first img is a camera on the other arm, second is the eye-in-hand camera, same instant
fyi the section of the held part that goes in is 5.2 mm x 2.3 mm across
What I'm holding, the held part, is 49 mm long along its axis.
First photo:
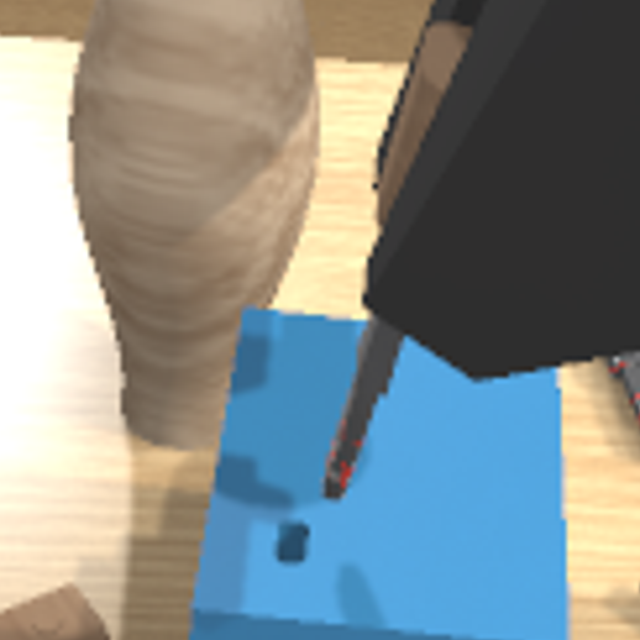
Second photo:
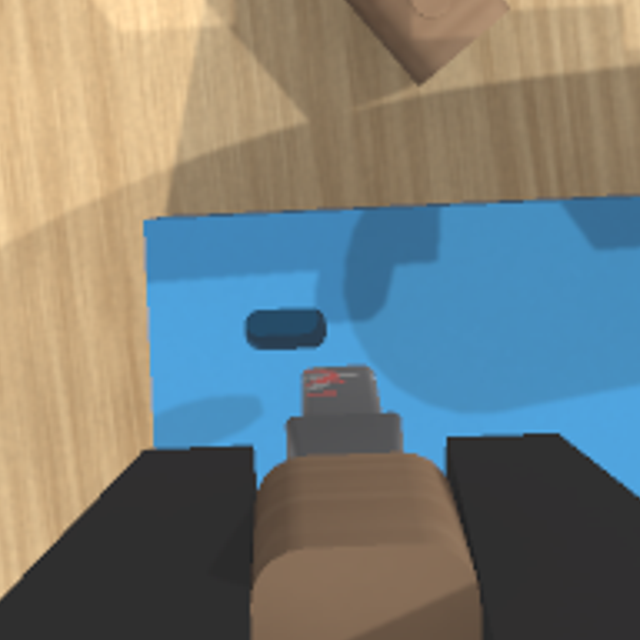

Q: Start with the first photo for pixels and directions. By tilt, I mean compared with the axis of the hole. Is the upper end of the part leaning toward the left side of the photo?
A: No

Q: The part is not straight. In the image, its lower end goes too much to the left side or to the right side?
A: left

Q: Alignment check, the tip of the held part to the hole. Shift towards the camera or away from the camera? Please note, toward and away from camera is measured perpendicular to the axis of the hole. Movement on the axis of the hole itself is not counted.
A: towards

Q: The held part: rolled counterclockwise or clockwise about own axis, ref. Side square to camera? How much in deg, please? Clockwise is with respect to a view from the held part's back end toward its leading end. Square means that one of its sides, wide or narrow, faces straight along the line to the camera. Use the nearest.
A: Can't tell exactly from this view: probably between 20.0° clockwise and 13.0° counterclockwise. I'd look again from closer, or from another side.

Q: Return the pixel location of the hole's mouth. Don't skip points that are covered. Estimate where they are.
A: (292, 542)

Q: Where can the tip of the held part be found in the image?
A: (332, 485)

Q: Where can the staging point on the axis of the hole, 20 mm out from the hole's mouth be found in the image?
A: (307, 385)

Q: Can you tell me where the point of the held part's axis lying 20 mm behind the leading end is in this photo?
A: (384, 334)

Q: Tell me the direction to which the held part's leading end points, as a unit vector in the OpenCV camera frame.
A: [-0.25, 0.72, 0.64]

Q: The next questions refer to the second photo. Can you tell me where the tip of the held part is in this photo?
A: (337, 378)

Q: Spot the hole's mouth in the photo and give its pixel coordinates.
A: (285, 329)

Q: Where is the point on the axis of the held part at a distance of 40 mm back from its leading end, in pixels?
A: (358, 565)

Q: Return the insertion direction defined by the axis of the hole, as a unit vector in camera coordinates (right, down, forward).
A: [0.00, -0.03, 1.00]

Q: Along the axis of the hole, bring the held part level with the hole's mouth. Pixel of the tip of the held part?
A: (334, 372)

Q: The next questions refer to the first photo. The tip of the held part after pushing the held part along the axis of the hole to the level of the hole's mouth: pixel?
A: (328, 521)

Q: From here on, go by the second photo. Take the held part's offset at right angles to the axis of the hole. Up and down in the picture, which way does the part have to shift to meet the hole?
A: Up

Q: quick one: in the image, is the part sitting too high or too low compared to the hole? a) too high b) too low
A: b
